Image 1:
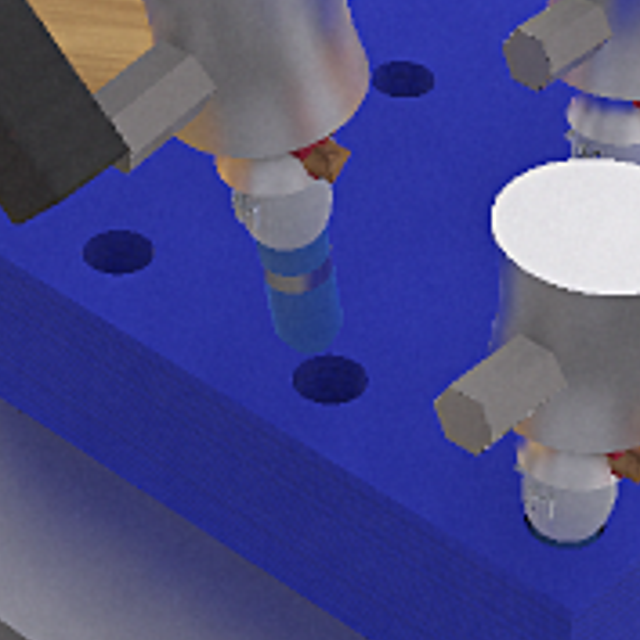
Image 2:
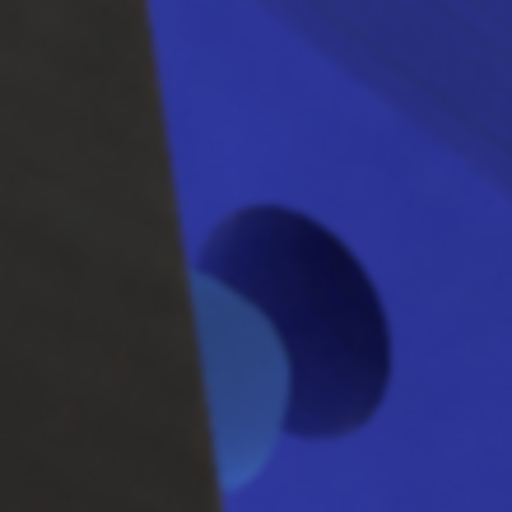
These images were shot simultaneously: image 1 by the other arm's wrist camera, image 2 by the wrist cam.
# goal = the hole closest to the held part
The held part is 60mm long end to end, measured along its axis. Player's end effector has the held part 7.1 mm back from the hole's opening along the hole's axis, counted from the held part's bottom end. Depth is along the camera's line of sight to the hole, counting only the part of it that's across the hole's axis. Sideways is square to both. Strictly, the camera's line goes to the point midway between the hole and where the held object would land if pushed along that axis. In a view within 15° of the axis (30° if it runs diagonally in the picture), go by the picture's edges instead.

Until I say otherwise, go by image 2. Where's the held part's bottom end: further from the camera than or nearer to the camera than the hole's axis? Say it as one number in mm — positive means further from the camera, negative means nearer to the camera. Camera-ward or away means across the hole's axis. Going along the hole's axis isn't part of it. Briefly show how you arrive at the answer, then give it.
Image 2: tip at (222,368), hole at (290,322)
Image 1: tip at (311,336), hole at (330,379)
Let g be the gap along the axis, d the offset away from image 2's camera, and s the offset downward in image 2
s ≈ 0.3 mm
In image 2 it looks 3.0 mm out along the axis: 0.68 g + 0.73 d = 3.0
In image 1 it looks -2.4 mm across the axis (right is positive): 0.94 d - 0.33 s = -2.4
Solving: g = 7.0 mm, d = -2.4 mm
=> -2.4
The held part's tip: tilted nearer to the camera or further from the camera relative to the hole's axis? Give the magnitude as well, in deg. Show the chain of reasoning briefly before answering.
If it were straight, the held part would be seen about 44° from end-on
It's seen about 34° from end-on
Its rear end leans 44 - 34 = 10° nearer to the camera, so its tip points further from the camera
=> Further, 10 degrees
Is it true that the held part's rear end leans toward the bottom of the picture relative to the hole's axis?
No
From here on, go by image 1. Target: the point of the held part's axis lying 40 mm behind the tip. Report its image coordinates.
(259,73)
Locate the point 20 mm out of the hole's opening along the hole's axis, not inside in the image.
(331,246)
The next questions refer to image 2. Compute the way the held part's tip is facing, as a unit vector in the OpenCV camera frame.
[0.63, -0.01, 0.78]
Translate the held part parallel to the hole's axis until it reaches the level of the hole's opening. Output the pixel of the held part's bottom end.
(334,307)
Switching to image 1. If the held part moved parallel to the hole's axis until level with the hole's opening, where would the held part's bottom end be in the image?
(311,381)
